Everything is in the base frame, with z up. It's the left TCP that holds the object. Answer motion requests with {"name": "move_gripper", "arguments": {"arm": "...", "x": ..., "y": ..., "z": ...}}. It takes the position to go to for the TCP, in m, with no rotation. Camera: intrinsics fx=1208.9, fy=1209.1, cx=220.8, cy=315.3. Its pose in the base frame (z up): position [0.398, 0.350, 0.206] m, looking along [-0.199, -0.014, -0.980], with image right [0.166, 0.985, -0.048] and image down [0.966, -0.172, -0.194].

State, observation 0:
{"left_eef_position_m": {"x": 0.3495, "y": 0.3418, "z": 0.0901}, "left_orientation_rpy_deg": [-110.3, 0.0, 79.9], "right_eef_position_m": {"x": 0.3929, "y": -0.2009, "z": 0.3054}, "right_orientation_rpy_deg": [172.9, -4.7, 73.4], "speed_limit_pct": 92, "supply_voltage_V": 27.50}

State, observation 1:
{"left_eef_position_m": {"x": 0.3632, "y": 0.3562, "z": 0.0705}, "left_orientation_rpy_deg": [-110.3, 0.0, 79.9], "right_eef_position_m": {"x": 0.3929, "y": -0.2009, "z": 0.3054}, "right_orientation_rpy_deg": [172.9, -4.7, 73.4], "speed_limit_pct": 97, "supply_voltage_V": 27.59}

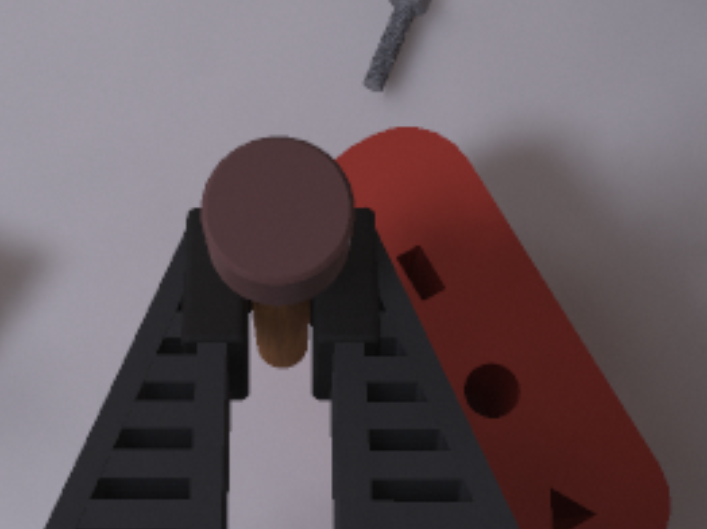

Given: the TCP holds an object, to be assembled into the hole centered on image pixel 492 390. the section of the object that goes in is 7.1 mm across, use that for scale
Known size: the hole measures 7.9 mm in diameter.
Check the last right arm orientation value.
[172.9, -4.7, 73.4]

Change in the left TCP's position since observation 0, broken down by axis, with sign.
{"x": 0.0137, "y": 0.0144, "z": -0.0196}

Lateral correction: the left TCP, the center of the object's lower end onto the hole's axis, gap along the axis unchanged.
{"name": "move_gripper", "arguments": {"arm": "left", "x": 0.3742, "y": 0.3844, "z": 0.0705}}
